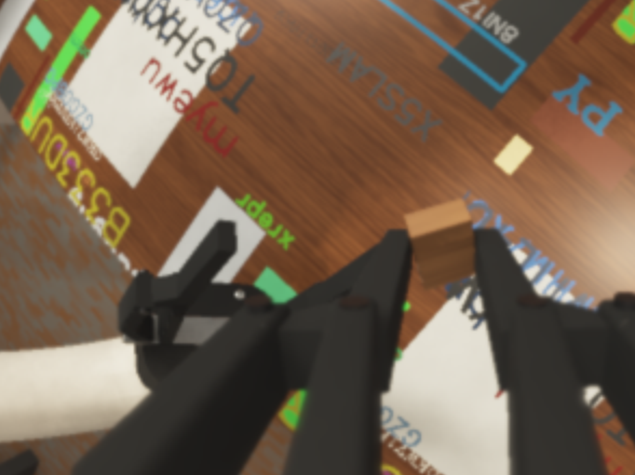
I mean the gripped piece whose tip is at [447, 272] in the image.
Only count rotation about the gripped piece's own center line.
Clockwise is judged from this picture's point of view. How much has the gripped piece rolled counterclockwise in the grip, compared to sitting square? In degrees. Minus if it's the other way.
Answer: 16.3
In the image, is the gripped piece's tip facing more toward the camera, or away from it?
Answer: Away
